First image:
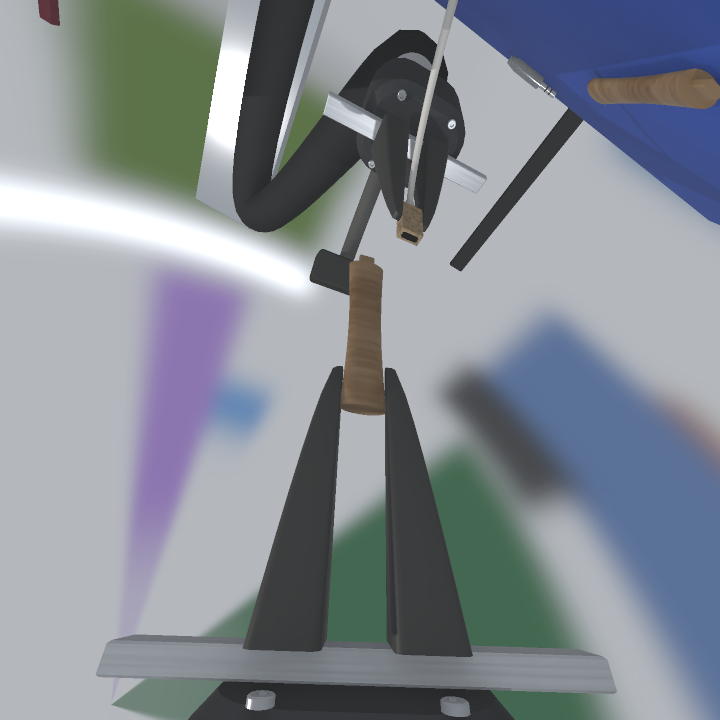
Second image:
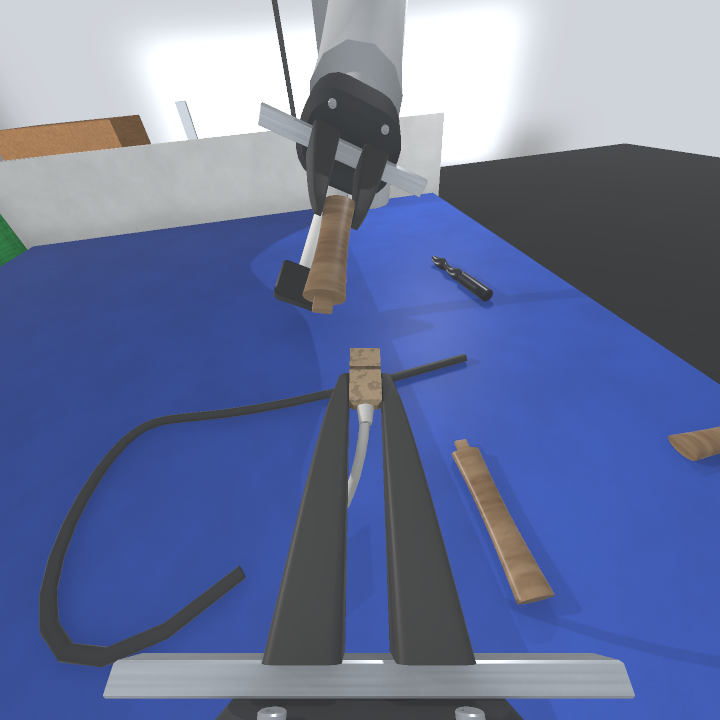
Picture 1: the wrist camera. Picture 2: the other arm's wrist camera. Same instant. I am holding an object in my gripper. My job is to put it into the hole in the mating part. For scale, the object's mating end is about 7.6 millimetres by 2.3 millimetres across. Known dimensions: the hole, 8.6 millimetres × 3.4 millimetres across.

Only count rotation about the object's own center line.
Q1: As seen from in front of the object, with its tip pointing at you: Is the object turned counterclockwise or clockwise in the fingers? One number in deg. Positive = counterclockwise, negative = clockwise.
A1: 16
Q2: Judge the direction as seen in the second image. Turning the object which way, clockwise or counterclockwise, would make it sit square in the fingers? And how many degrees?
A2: clockwise, 16°
